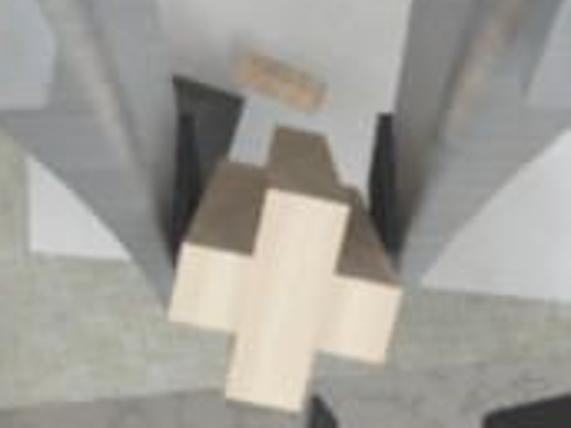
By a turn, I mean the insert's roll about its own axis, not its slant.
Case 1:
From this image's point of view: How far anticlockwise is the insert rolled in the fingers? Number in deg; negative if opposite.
-12

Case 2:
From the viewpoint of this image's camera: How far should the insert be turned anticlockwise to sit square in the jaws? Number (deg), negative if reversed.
12
